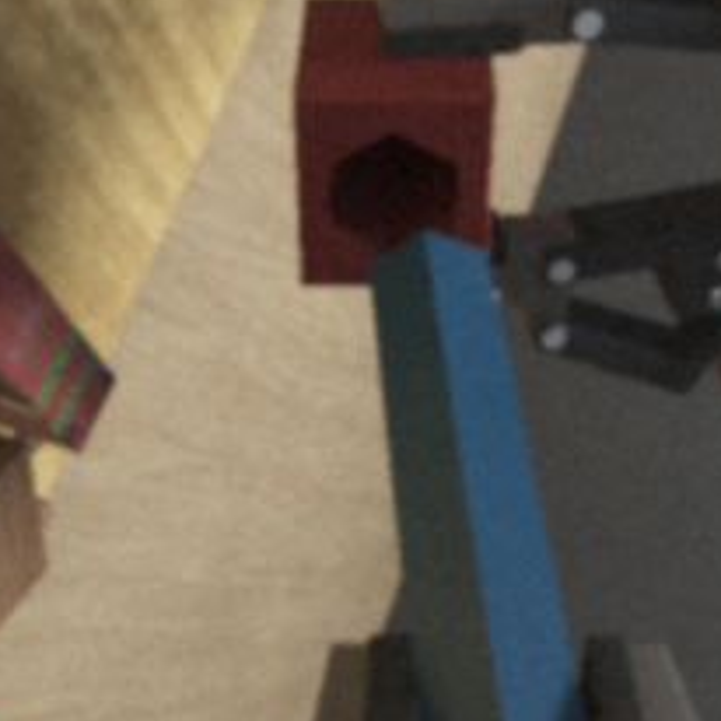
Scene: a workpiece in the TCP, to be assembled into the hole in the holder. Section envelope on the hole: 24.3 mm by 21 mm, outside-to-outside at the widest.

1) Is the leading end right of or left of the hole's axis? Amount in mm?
right, 5.7 mm
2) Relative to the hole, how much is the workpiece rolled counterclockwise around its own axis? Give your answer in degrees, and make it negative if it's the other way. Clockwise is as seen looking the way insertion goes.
5
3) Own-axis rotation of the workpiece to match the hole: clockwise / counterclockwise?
clockwise
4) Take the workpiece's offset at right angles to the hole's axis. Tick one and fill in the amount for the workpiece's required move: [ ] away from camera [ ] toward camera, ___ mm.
Toward camera, 3.1 mm
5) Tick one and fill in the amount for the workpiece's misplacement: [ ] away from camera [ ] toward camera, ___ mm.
Away from camera, 3.1 mm
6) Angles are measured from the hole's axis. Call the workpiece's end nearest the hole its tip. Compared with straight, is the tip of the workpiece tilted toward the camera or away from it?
The tip is tilted 2° toward the camera.
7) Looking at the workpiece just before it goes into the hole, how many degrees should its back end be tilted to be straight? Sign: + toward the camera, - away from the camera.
+2°
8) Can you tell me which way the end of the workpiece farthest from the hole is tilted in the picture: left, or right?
Right
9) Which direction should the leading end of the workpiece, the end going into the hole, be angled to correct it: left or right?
right
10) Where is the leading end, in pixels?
[429, 287]
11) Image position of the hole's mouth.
[393, 199]
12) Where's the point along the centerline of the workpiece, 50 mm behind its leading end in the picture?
[465, 517]
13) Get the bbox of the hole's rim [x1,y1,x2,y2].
[328, 135, 458, 258]
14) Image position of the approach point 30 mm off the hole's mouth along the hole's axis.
[391, 304]
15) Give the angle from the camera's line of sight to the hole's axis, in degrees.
31 degrees
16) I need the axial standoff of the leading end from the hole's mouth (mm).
20.8 mm
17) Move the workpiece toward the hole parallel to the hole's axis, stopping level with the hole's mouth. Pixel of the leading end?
[427, 215]
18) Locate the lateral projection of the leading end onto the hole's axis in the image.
[392, 270]
